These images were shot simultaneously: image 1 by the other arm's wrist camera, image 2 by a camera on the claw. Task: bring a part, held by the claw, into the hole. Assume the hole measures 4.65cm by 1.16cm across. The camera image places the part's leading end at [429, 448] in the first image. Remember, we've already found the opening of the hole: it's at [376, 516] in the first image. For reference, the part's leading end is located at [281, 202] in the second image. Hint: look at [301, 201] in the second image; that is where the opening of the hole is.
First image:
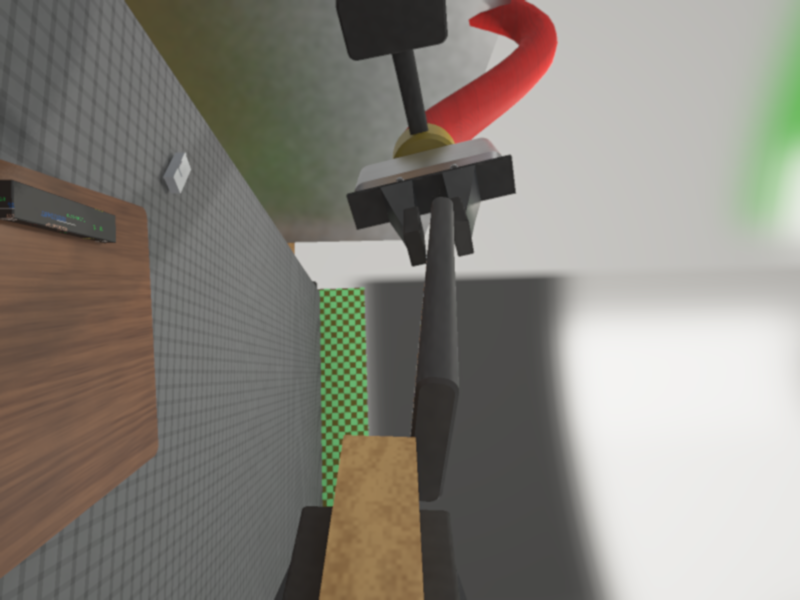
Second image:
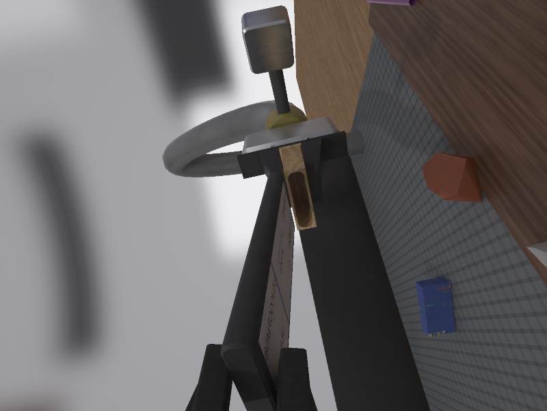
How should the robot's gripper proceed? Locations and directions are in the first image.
Swing the part's back end 5.6 degrees left and 4.2 degrees away from the camera, pivoting on its tip. Shift the part 13.2 mm left and 8.3 mm away from the camera. Then guide it straight in.
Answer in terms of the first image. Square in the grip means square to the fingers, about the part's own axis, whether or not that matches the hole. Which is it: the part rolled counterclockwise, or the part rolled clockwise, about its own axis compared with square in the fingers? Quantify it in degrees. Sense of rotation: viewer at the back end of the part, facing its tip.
counterclockwise, 16.8 degrees
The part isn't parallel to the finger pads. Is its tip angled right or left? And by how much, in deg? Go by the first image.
left, 4.7 degrees
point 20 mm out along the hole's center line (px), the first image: [379, 451]
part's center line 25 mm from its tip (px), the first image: [432, 380]
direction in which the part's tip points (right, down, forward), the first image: [-0.09, 0.52, -0.85]
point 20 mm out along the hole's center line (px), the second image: [304, 216]
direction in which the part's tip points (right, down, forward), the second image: [0.09, -0.47, 0.88]
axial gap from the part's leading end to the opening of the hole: 12.5 mm
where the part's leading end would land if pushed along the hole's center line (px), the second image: [281, 193]
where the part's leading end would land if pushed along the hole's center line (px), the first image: [433, 490]
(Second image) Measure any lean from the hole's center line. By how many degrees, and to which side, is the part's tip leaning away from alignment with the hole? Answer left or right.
5.6 degrees, right
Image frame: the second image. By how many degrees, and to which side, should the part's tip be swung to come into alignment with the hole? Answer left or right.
5.6 degrees, left
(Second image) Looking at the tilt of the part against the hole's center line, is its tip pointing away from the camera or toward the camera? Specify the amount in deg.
away, 4.1 degrees
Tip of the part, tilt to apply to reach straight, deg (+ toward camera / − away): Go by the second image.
4.1°
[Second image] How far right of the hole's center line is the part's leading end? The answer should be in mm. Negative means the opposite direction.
-13.3
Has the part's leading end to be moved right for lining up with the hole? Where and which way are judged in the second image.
yes
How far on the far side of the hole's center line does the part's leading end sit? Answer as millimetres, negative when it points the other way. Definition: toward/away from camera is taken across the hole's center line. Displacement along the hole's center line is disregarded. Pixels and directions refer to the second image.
-8.2
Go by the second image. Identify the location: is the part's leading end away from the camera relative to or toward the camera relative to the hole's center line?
toward
